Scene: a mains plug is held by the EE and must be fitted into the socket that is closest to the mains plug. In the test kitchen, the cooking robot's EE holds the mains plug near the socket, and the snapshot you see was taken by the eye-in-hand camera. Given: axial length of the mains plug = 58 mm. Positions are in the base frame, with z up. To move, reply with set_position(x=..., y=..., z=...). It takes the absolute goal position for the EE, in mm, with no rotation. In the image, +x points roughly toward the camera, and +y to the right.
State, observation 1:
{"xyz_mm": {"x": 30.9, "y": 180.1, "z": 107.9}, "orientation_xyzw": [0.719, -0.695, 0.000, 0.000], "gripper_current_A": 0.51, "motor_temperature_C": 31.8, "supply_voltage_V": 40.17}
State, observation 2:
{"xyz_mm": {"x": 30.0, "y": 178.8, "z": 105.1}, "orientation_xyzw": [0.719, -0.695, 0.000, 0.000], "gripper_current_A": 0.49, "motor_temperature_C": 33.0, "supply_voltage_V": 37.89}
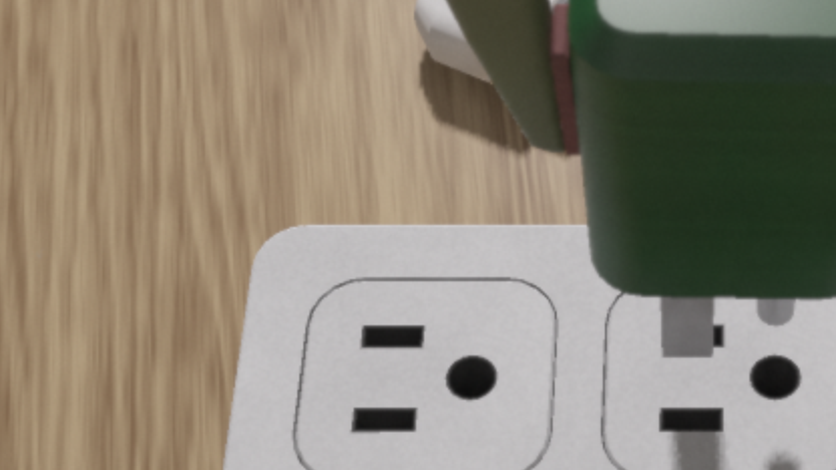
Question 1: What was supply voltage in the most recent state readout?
37.89 V
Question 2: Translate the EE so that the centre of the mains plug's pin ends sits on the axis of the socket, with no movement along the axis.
set_position(x=32.9, y=179.1, z=105.1)
